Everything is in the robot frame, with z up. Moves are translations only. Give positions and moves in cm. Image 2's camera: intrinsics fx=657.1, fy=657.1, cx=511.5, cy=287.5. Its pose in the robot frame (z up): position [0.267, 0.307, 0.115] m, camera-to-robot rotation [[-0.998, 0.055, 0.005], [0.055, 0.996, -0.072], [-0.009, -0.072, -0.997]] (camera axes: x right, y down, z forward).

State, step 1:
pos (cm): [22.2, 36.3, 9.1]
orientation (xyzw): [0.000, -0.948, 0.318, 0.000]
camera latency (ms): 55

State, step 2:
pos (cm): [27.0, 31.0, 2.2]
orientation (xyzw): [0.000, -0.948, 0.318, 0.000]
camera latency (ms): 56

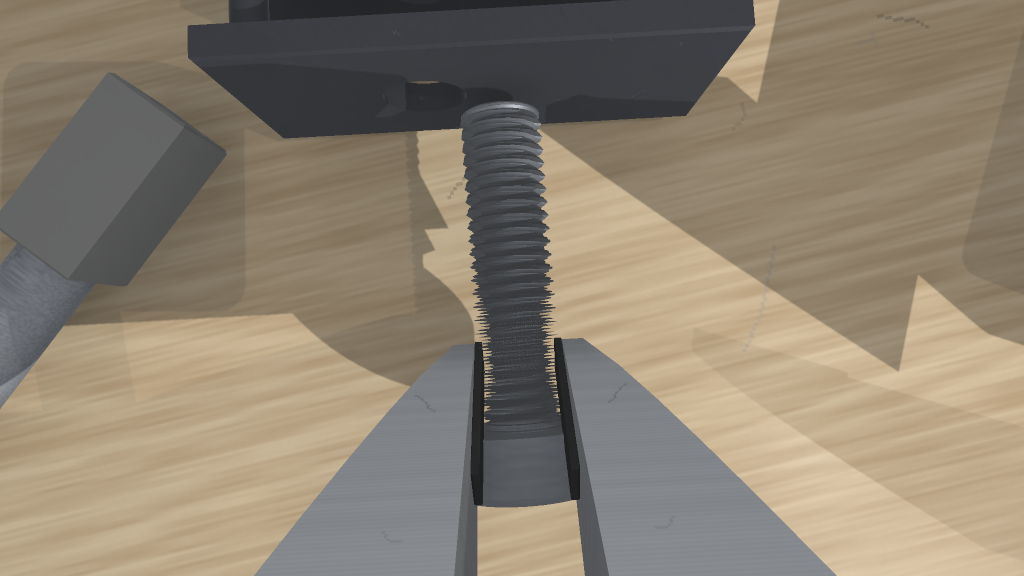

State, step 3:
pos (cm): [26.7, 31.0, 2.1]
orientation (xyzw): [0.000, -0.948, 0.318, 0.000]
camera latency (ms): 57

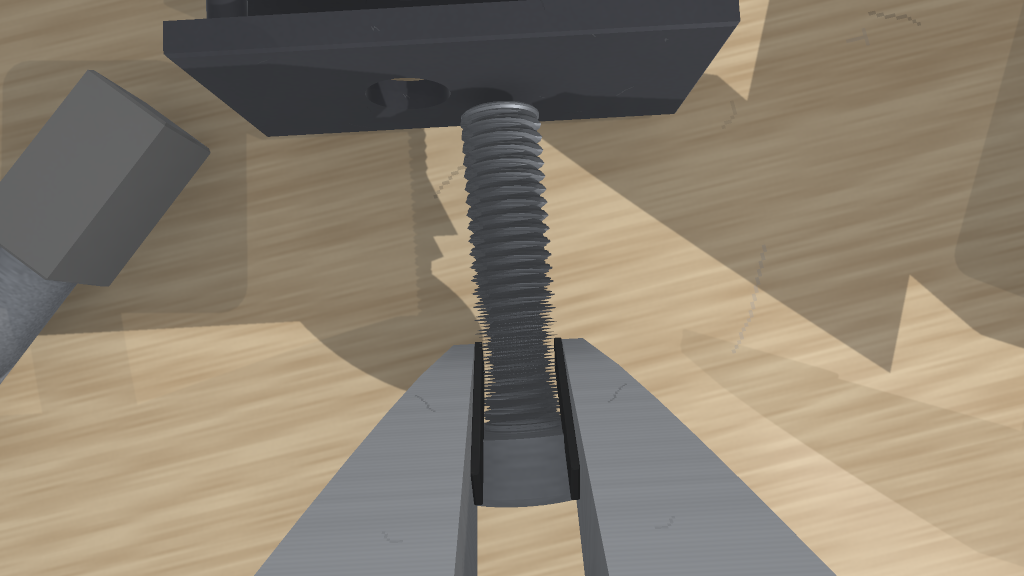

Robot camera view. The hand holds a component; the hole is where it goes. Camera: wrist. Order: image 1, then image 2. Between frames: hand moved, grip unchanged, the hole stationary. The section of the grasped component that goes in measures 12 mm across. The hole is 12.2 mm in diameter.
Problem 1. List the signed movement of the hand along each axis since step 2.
[-0.3, 0.0, -0.1]
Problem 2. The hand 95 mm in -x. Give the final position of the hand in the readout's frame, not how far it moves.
[17.2, 31.0, 2.1]
